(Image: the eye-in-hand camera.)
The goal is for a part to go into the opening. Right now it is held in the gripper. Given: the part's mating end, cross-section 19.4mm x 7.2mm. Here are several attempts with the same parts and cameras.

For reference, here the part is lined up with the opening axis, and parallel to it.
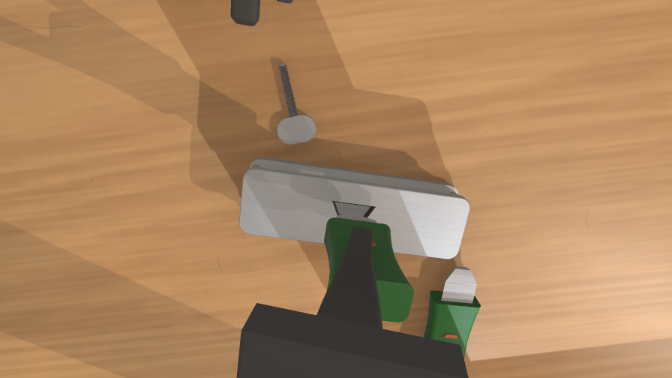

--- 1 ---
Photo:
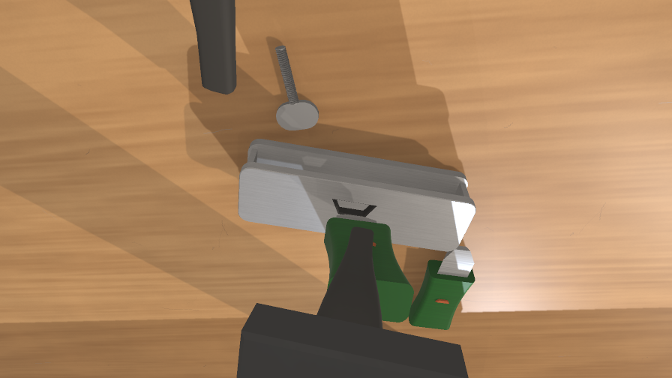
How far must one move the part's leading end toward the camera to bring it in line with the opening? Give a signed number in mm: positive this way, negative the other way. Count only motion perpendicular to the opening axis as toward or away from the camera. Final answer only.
2
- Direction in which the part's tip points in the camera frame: [-0.03, -0.31, 0.95]

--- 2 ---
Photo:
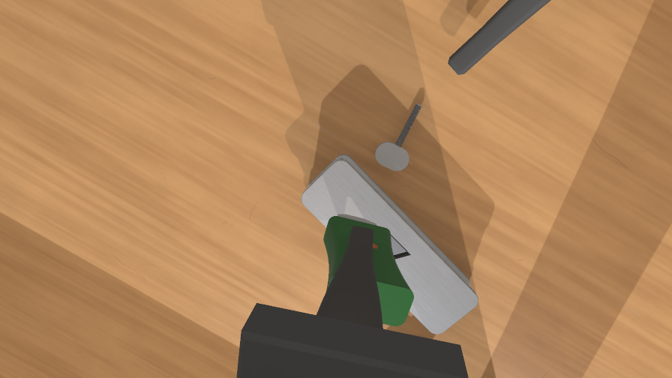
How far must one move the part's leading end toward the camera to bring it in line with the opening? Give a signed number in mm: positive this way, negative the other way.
-25
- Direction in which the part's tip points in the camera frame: [-0.03, -0.31, 0.95]

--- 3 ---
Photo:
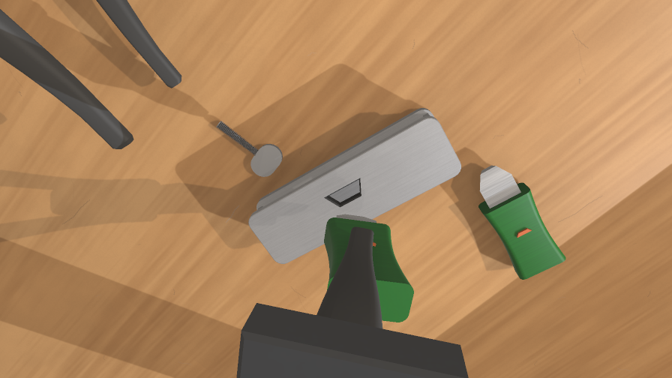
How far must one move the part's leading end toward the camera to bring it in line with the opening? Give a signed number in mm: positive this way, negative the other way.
4
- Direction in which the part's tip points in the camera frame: [-0.03, -0.31, 0.95]

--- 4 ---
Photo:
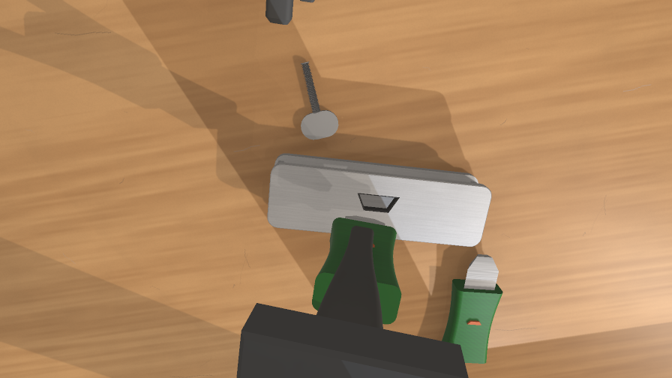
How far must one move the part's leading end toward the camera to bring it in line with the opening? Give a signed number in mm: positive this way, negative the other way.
0
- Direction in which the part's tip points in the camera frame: [0.11, -0.29, 0.95]

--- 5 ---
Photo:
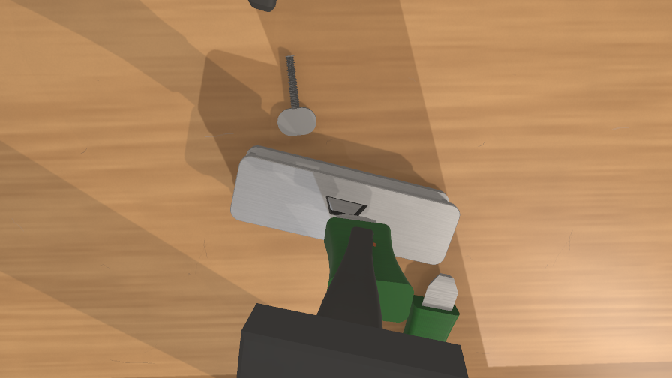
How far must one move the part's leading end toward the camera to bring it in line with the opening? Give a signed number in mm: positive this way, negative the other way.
2
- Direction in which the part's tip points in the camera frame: [-0.03, -0.31, 0.95]

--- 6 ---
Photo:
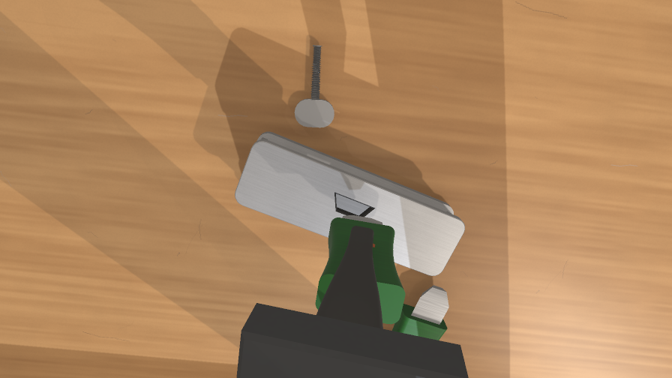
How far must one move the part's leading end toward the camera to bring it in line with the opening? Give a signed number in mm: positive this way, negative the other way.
4
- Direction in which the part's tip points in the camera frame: [0.07, -0.30, 0.95]

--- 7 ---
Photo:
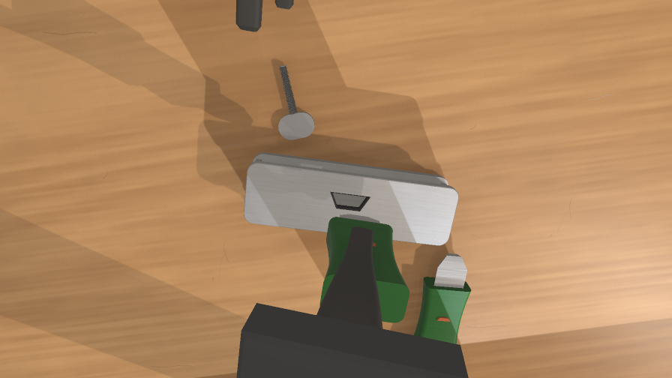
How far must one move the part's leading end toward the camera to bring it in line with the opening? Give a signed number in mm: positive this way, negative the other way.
0
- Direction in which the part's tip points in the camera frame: [0.02, -0.31, 0.95]
